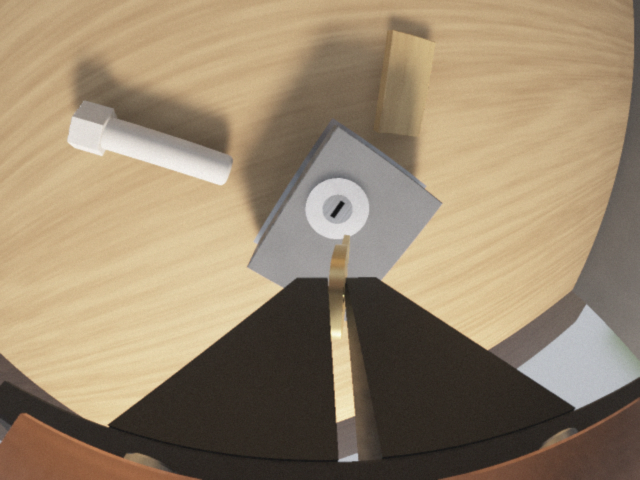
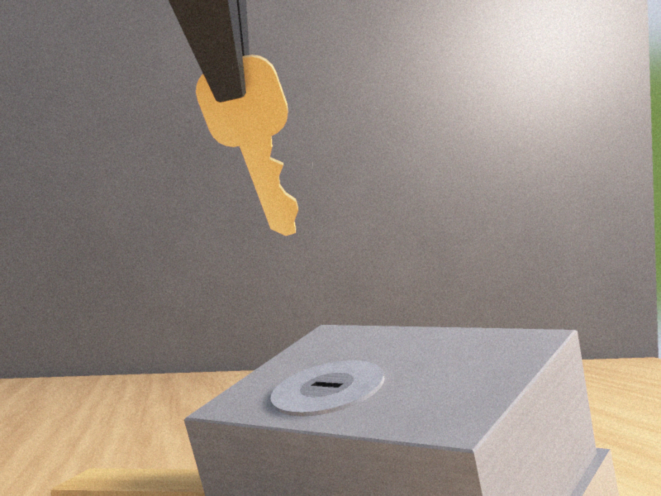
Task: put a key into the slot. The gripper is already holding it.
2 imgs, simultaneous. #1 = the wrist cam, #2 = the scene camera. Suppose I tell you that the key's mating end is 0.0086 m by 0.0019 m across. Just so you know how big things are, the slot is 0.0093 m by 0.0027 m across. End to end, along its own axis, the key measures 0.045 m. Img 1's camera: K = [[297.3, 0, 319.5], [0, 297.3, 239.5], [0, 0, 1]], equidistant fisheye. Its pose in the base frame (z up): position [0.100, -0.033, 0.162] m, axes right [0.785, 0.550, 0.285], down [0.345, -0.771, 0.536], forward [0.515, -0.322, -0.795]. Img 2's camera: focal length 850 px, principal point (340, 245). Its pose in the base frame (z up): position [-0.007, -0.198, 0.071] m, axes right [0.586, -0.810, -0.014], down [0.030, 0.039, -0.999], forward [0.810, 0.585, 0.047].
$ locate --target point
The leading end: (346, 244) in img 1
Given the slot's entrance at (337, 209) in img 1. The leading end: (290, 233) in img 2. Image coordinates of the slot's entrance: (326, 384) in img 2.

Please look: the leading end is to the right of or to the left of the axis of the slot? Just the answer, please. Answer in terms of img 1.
Right

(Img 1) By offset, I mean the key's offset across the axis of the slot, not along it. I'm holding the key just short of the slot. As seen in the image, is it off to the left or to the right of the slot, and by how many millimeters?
To the right, 1.0 mm

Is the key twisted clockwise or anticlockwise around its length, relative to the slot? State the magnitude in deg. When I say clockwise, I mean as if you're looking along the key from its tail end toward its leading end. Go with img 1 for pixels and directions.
Anticlockwise, 33°

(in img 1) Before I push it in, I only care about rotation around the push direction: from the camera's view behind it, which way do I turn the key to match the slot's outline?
Clockwise

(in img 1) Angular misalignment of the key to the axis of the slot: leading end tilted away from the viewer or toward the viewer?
Away

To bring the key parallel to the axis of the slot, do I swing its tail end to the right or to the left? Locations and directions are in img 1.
Right

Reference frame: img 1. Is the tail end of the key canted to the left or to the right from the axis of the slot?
Left

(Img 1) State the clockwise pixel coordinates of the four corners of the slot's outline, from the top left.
(340, 200), (345, 203), (334, 218), (329, 215)

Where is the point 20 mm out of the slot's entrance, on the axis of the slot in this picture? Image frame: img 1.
(340, 223)

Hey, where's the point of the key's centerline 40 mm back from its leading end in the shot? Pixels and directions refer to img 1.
(337, 299)

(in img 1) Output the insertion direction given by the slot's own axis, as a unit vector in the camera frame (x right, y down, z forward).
[0.00, -0.39, 0.92]

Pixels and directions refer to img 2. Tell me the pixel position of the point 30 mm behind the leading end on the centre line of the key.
(250, 122)

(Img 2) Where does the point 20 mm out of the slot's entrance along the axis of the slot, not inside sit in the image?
(310, 314)

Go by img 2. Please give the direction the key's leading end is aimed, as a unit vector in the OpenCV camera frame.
[0.31, 0.88, 0.36]

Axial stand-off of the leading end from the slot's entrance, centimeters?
4.18 cm

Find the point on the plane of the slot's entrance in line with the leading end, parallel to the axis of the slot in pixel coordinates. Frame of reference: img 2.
(326, 383)

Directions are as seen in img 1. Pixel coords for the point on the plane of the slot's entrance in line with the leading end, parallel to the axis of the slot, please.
(339, 209)

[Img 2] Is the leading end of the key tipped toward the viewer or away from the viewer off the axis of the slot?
Away
